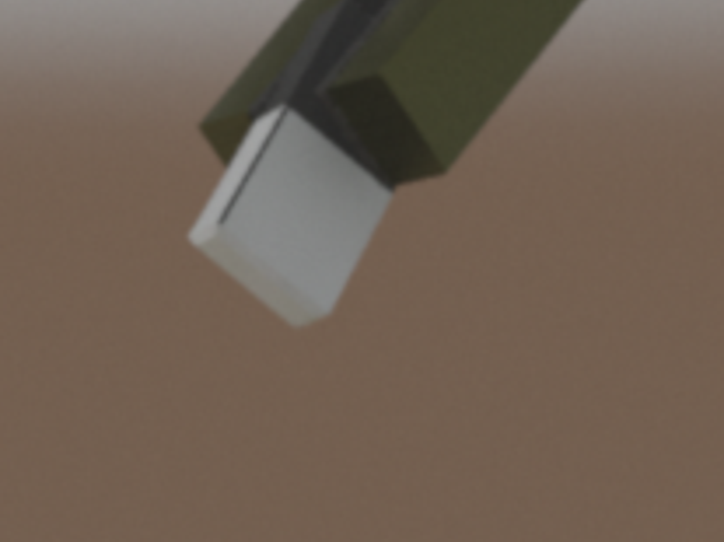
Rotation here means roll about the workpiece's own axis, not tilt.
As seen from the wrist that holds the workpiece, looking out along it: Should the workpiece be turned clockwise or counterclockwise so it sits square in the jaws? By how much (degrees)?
counterclockwise, 13°
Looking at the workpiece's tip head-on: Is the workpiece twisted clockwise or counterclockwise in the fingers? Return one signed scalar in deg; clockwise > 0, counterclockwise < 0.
-13
